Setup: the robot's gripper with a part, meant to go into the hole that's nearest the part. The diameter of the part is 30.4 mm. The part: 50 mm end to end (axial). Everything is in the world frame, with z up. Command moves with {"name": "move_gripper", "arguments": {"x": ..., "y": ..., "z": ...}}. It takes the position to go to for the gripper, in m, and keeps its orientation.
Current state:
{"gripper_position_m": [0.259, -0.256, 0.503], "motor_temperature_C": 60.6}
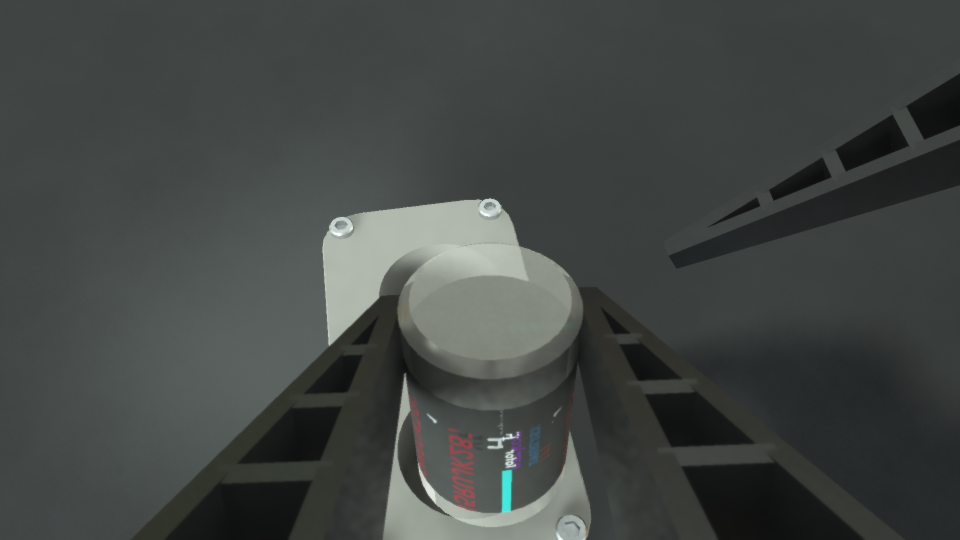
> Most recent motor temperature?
60.6 C
